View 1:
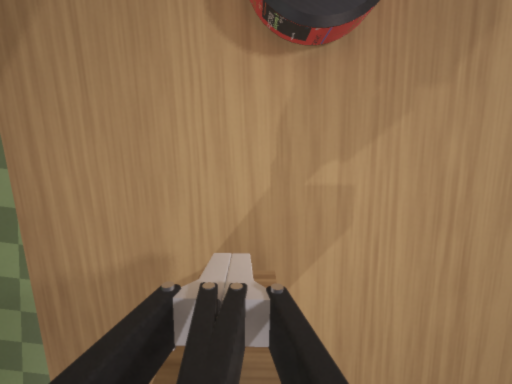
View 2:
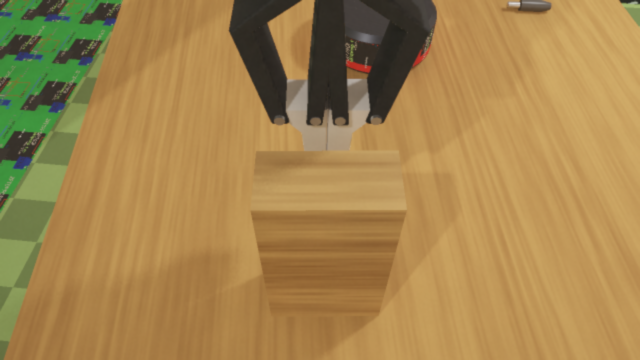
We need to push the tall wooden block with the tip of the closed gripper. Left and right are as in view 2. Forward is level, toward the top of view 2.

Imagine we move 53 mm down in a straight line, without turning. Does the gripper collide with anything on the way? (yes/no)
no
